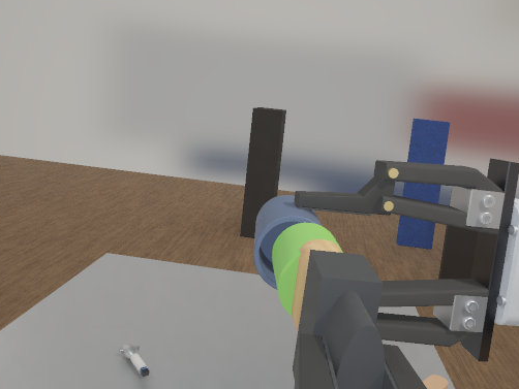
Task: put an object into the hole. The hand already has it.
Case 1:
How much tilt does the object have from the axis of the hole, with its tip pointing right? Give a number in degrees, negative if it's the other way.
-2
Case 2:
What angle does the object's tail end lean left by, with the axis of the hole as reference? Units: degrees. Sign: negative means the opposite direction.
-2
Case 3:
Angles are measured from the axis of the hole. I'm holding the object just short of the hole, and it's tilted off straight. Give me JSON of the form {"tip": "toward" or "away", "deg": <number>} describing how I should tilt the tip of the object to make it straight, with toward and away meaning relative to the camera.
{"tip": "away", "deg": 6}
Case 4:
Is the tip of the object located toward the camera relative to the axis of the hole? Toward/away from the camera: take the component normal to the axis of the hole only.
Yes
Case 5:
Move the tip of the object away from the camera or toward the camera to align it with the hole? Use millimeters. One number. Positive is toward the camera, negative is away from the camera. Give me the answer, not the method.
-2.9
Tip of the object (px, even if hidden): (304, 253)
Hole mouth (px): (292, 254)
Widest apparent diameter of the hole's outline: 68 px
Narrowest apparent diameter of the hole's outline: 66 px
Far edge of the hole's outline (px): (300, 287)
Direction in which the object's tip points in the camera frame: [-0.06, -0.15, 0.99]
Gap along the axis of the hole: 10.7 mm
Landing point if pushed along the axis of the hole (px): (302, 245)
